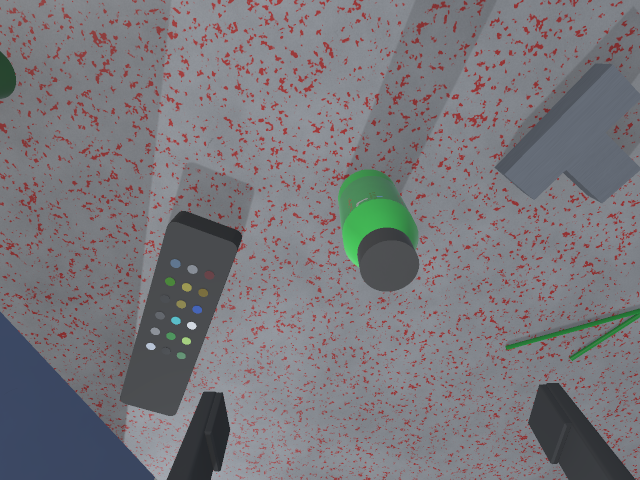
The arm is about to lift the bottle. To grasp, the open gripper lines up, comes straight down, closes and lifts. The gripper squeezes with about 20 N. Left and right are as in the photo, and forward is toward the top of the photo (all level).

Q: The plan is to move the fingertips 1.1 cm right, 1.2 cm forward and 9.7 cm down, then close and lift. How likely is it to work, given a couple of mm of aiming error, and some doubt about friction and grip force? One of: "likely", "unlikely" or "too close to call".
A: likely

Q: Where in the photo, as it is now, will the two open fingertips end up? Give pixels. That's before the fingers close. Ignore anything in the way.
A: (285, 240) and (469, 234)

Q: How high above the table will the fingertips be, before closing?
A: 7.0 cm

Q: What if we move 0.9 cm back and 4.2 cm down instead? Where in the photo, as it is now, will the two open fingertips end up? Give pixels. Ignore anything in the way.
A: (250, 341) and (477, 335)
